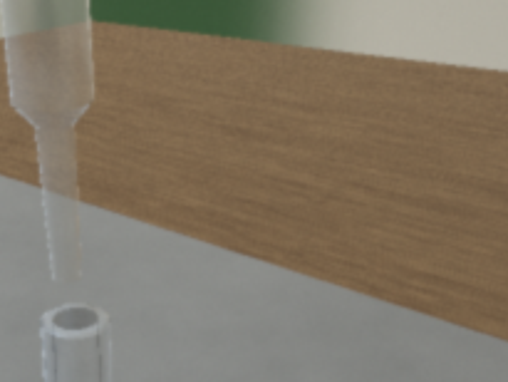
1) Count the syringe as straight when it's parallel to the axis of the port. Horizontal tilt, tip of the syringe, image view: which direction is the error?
Right
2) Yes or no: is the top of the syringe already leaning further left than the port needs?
yes
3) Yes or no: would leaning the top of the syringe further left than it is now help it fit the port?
no
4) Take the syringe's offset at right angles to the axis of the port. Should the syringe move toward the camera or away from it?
toward
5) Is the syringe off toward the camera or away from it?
away
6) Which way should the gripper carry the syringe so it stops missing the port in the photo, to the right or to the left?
It should carry it to the right.
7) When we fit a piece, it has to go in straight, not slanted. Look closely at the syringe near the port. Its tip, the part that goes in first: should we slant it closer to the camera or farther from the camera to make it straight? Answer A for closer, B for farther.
A
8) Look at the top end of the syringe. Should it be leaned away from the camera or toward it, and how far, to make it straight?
Away from the camera, 2.0 degrees
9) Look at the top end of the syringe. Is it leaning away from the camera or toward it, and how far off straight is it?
Toward the camera, 2.0 degrees
